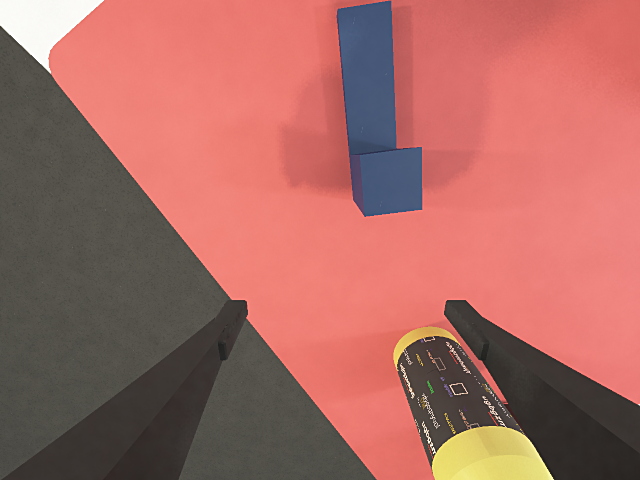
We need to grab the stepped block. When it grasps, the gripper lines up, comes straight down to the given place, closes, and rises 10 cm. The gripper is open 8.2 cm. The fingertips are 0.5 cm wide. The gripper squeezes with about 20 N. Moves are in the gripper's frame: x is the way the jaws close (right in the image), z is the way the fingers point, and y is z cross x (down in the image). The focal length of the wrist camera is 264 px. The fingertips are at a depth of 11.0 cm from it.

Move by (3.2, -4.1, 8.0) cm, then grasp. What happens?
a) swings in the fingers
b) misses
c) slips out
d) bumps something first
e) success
e

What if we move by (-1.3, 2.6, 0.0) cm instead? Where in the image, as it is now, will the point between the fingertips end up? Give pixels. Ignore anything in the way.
(316, 357)

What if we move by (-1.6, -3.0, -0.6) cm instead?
(303, 243)
